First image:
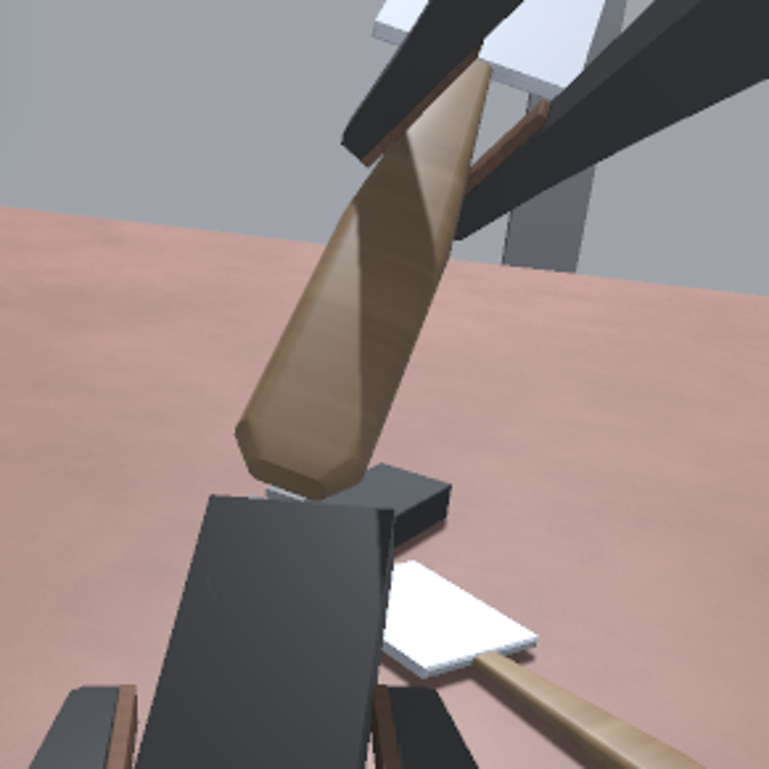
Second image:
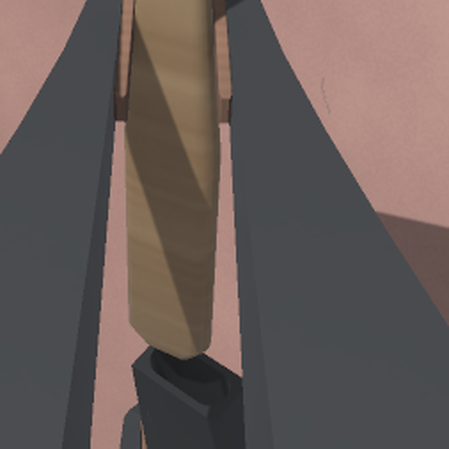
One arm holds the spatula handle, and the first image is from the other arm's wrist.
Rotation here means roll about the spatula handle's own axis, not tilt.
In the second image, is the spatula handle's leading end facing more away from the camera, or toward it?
away
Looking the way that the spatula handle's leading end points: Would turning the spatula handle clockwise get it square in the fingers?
no
